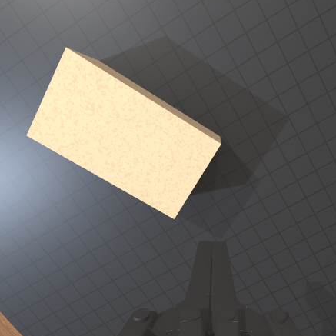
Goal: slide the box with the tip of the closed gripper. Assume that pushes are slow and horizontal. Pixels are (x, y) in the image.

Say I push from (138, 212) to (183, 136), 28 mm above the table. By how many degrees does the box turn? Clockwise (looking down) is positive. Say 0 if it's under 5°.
-45

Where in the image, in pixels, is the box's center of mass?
(134, 136)

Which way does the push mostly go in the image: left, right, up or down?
up
